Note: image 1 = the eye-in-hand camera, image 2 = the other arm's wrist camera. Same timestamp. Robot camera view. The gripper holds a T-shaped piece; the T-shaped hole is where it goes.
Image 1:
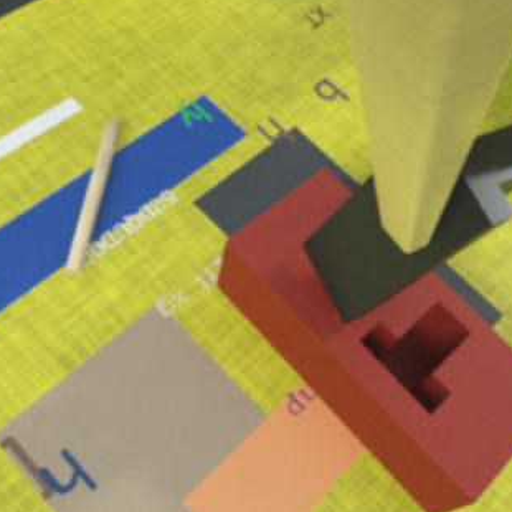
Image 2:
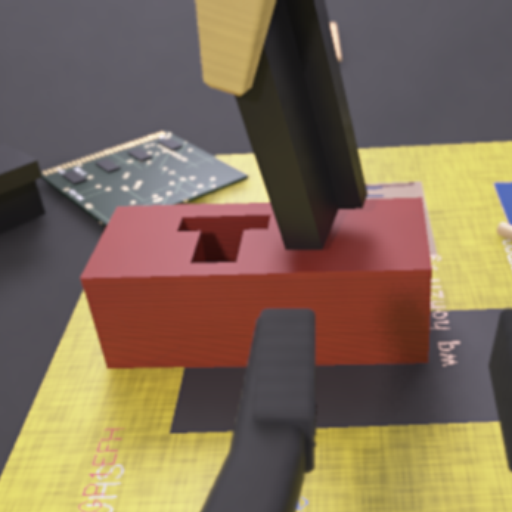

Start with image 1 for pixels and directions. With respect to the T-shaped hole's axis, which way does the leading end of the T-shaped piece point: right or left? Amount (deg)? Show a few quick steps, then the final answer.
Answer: Leading end at (357, 269)
50 mm back along its center line: (473, 177)
If it were straight, that would be at (424, 160)
The difference has a component of 50.0 px right
At about 4.94 px/mm, that's 50.0 / 4.94 = 10.1 mm
Its tail end leans asin(10.1 / 50) = 12° that way, so its leading end points left
Answer: 12 deg left

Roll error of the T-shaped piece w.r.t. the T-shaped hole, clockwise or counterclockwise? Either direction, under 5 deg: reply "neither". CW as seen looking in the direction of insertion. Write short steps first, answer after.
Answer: Across its leading end, its midline runs from (336, 231) to (378, 309)
Matched to the T-shaped hole, that would run from (328, 235) to (386, 304)
So it's rolled about 14° clockwise
Answer: Clockwise

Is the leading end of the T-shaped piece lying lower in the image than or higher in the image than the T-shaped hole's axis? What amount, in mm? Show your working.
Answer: Leading end at (357, 269), T-shaped hole at (425, 346)
Gap along the axis ≈ 3.7 mm
Pushed straight in, it lands at (353, 275)
Its miss has a component of 65.7 px up in the image
Scale that way ≈ 3.72 px/mm
Offset = 65.7 / 3.72 = 17.7 mm
Answer: 17.7 mm higher

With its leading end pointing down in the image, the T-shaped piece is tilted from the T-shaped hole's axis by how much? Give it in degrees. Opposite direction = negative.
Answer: -2

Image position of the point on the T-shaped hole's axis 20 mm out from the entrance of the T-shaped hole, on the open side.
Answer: (455, 316)

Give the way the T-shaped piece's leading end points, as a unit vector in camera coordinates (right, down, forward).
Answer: [-0.38, 0.42, 0.82]

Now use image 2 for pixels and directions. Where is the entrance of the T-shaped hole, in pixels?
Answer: (220, 238)

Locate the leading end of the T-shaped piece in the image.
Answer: (316, 221)

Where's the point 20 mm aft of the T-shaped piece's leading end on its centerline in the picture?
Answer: (296, 153)

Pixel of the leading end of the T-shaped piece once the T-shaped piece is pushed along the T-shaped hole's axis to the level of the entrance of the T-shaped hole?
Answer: (316, 234)
